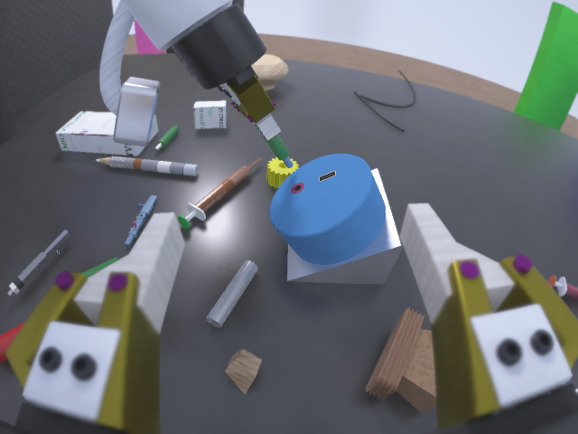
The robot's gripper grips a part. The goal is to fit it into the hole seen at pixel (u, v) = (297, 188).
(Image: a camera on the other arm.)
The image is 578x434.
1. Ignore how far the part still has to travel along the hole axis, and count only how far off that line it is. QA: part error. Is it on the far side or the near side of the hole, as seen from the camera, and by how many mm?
Far side, 21 mm
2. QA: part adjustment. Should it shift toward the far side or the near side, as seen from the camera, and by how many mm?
Near side, 21 mm
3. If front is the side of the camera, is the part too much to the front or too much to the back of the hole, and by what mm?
Too much to the back, 21 mm.
